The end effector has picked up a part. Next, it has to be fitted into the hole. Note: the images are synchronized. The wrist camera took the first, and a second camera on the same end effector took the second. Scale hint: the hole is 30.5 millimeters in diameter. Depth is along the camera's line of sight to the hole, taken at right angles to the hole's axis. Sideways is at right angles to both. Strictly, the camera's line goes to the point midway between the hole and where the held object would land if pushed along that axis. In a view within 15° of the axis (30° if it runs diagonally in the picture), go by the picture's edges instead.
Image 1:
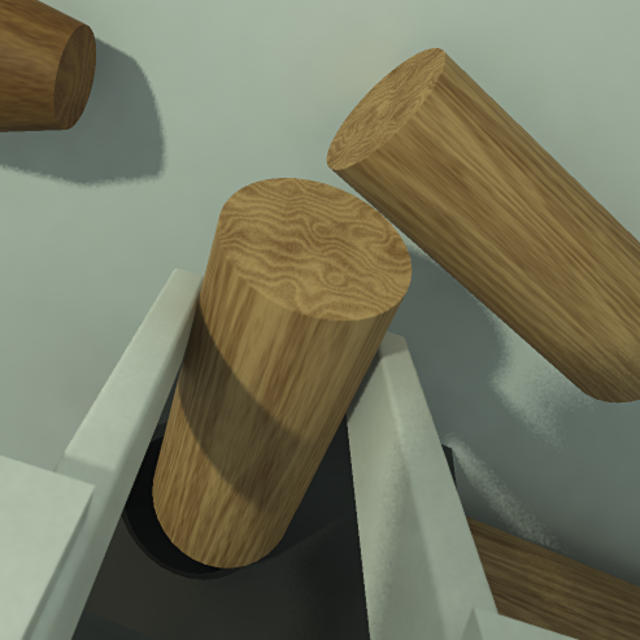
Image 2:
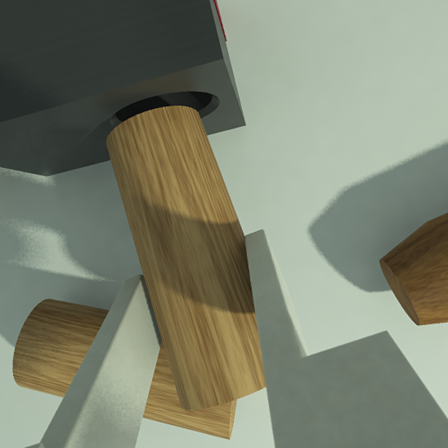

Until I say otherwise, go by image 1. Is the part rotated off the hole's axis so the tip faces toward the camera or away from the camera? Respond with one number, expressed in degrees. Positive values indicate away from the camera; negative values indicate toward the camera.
8
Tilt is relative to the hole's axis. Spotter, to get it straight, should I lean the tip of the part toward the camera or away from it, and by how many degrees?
Toward the camera, 8°
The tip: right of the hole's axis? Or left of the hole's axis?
right
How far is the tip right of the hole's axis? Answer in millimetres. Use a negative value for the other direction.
4.7
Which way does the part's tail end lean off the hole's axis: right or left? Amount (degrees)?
left, 6°
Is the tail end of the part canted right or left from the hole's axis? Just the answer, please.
left
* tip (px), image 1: (223, 489)
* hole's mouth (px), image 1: (195, 492)
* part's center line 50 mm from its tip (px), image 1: (279, 339)
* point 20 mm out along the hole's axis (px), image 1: (228, 437)
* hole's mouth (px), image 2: (165, 113)
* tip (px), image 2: (153, 131)
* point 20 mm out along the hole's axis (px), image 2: (178, 175)
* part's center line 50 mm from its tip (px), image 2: (206, 292)
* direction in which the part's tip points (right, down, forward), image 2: [-0.32, -0.89, 0.32]
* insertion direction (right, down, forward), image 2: [-0.20, -0.96, 0.21]
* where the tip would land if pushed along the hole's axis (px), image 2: (151, 117)
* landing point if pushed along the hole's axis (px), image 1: (216, 501)
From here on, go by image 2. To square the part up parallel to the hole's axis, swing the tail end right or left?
left
